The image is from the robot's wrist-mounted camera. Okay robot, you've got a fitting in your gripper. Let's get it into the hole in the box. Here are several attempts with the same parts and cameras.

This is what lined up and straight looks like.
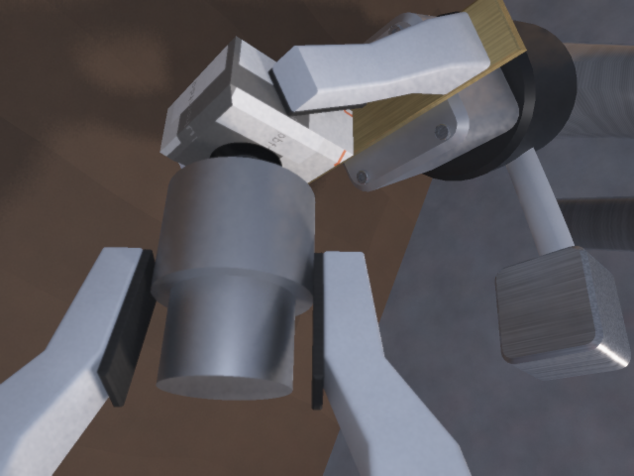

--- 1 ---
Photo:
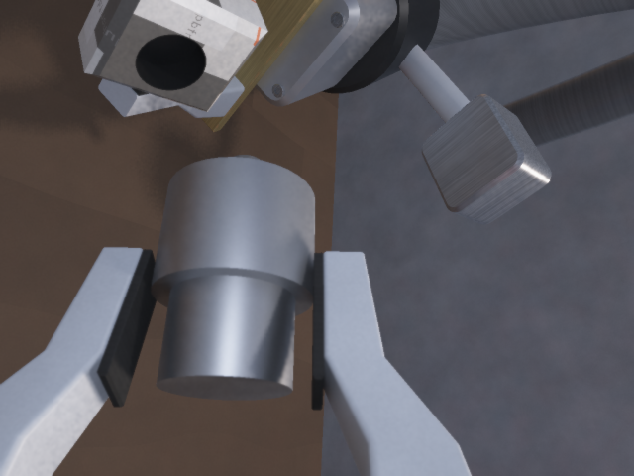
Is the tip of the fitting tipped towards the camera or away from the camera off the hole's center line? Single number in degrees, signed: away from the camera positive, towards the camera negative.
-1

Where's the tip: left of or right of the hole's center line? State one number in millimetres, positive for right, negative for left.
10.1

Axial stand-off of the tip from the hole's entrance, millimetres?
30.2 mm

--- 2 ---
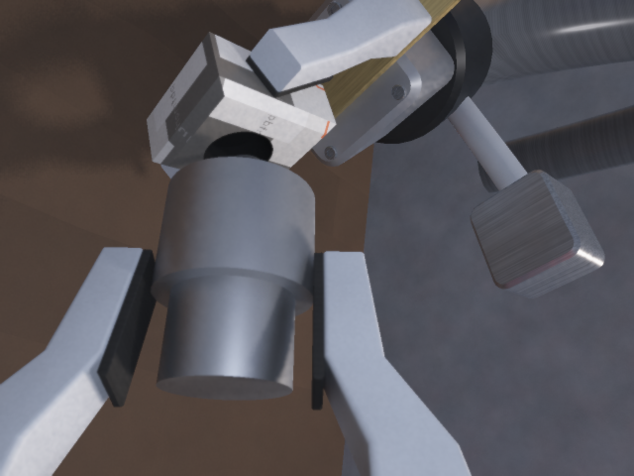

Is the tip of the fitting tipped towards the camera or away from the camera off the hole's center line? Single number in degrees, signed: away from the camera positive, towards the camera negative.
0

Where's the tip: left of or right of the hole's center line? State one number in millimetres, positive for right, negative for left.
1.1

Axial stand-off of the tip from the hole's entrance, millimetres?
5.1 mm

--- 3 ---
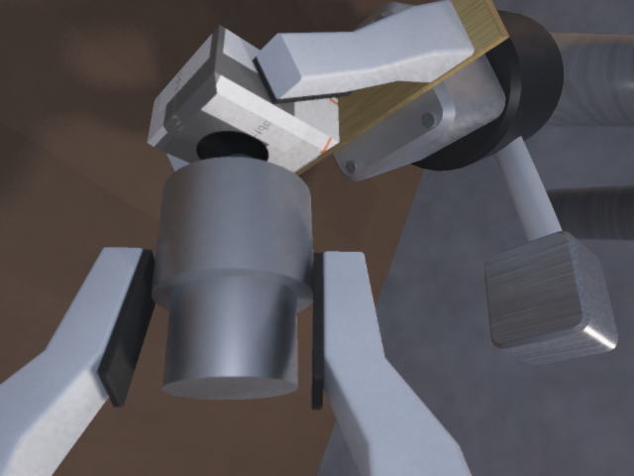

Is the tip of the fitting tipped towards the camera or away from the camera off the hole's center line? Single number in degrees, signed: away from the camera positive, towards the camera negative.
0

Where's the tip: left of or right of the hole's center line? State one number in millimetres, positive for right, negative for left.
1.8

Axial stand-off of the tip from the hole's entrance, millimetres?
3.1 mm
